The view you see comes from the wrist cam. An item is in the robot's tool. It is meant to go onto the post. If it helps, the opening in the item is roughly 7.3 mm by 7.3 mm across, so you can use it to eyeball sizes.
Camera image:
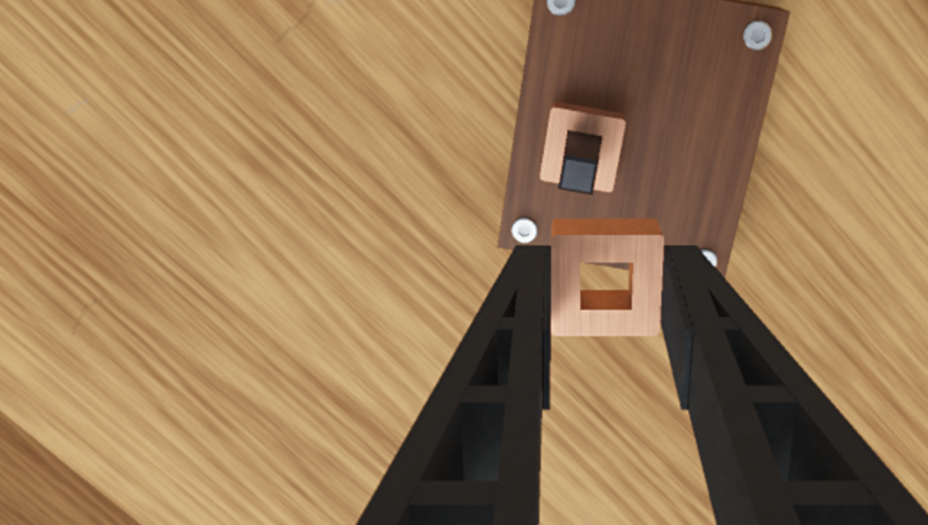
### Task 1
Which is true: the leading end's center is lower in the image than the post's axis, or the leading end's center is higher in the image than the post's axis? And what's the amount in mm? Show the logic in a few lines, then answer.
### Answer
Leading end at (604, 267), post at (578, 175)
Gap along the axis ≈ 37.3 mm
Pushed straight on, it lands at (606, 198)
Its miss has a component of 22.1 px toward the bottom of the picture
Scale that way ≈ 5.26 px/mm
Offset = 22.1 / 5.26 = 4.2 mm
Answer: lower, 4.2 mm

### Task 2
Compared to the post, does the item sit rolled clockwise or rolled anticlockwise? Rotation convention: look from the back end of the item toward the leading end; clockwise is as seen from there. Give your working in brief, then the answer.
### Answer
Across its leading end, its midline runs from (551, 267) to (656, 267)
Matched to the post, that would run from (552, 259) to (655, 274)
So it's rolled about 9° anticlockwise
Answer: anticlockwise

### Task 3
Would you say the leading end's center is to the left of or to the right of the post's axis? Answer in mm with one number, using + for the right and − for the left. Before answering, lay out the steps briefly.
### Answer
Leading end at (604, 267), post at (578, 175)
Gap along the axis ≈ 37.3 mm
Pushed straight on, it lands at (606, 198)
Its miss has a component of 28.7 px to the right
Scale that way ≈ 5.43 px/mm
Offset = 28.7 / 5.43 = 5.3 mm
Answer: 5.3

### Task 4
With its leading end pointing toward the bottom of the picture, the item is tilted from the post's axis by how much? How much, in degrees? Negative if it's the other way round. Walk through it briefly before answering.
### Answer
Leading end at (604, 267)
10 mm back along its center line: (607, 294)
If it were straight, that would be at (603, 292)
The difference has a component of 2.8 px toward the bottom of the picture
At about 6.81 px/mm, that's 2.8 / 6.81 = 0.4 mm
Its back end leans asin(0.4 / 10) = 2° that way, so its leading end points toward the top of the picture
Answer: -2

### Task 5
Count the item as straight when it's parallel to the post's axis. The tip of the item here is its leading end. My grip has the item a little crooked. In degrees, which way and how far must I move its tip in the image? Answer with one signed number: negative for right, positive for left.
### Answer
-3°

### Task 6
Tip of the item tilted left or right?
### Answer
Left

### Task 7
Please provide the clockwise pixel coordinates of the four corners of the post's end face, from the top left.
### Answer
(566, 159), (594, 164), (589, 192), (561, 187)

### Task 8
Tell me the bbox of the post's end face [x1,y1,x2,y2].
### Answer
[561, 159, 594, 192]

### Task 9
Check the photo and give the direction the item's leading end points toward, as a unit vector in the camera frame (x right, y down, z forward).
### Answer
[0.00, -0.39, 0.92]

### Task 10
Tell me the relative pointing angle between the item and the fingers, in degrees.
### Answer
0°
